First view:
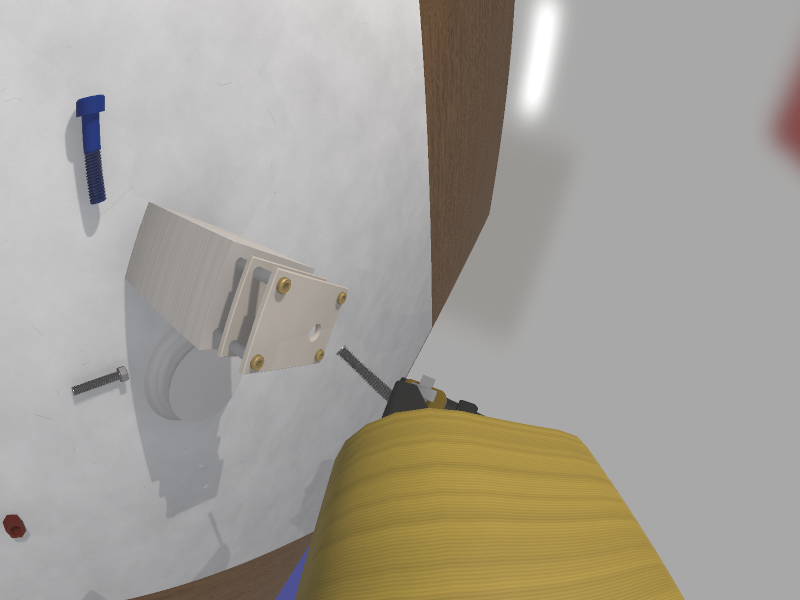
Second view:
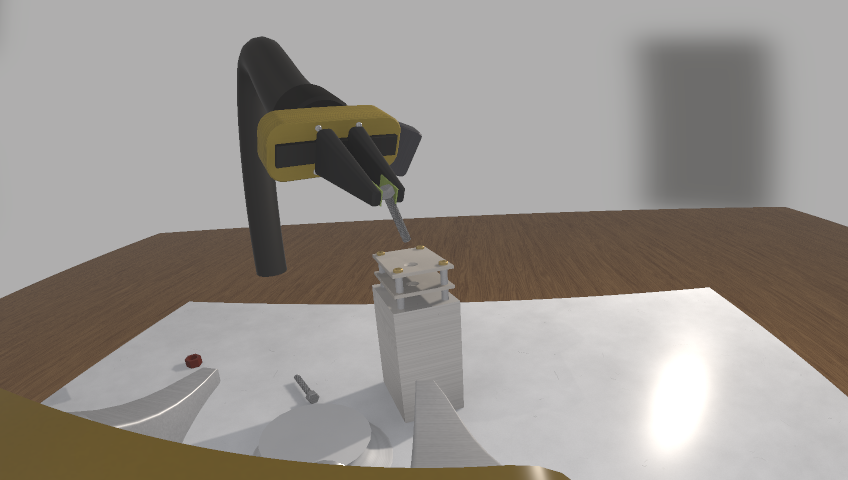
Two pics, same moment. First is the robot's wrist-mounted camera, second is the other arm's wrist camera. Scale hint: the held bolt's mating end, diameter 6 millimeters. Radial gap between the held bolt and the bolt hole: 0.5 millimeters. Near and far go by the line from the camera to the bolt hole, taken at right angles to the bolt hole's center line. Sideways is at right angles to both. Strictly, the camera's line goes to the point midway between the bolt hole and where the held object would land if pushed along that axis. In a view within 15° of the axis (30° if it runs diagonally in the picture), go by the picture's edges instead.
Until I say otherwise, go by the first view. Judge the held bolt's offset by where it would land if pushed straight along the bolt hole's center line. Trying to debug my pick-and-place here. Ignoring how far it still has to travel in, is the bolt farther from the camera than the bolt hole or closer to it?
Closer

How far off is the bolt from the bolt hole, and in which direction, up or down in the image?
1.3 mm down

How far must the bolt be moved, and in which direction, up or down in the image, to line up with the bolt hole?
1.3 mm up

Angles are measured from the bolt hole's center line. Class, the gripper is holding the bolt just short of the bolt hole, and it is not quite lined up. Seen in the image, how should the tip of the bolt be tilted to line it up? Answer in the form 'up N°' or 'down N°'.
down 17°

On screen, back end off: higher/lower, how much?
Lower, 17°

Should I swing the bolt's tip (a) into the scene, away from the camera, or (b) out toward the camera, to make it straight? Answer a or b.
a

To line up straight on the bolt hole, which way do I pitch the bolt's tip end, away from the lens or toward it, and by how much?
Away from the lens, 20°

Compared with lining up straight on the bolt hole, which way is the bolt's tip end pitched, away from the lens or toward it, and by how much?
Toward the lens, 20°
